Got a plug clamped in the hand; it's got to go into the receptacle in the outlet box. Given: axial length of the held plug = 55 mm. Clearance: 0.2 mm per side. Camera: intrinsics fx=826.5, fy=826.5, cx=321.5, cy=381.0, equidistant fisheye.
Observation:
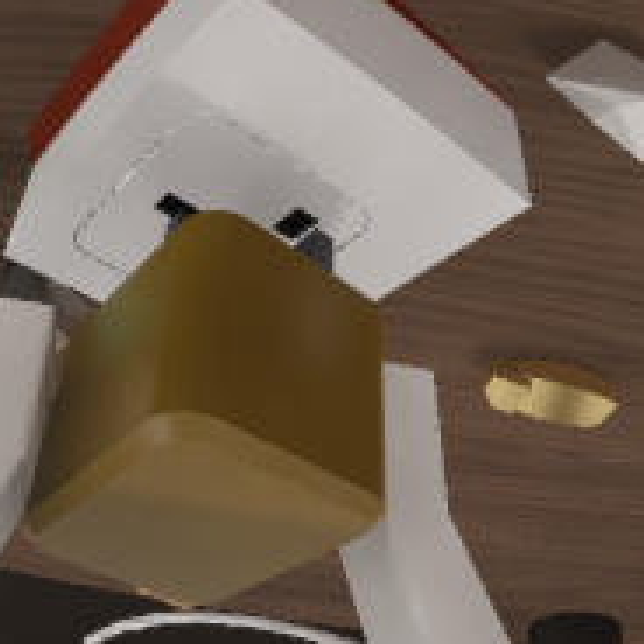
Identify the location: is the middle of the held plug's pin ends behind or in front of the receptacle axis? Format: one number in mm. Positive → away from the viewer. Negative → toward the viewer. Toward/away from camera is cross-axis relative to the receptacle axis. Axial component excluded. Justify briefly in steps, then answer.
Tip at (229, 248), receptacle at (215, 230)
Gap along the axis ≈ 6.8 mm
Pushed straight in, it lands at (233, 219)
Its miss has a component of 13.2 px toward the viewer
Scale that way ≈ 3.73 px/mm
Offset = 13.2 / 3.73 = 3.5 mm
=> -3.5
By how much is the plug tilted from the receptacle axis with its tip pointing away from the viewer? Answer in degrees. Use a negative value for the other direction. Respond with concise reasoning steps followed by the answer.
Tip at (229, 248)
50 mm back along its center line: (194, 506)
If it were straight, that would be at (196, 522)
The difference has a component of 13.7 px toward the viewer
At about 2.68 px/mm, that's 13.7 / 2.68 = 5.1 mm
Its tail end leans asin(5.1 / 50) = 6° that way, so its tip points away from the viewer
=> 6
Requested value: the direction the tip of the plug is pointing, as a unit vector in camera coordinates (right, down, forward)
[0.02, -0.79, 0.61]
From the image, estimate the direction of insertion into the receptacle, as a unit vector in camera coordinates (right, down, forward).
[0.03, -0.85, 0.52]
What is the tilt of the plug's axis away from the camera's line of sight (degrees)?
44
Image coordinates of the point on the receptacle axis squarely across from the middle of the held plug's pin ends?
(211, 259)
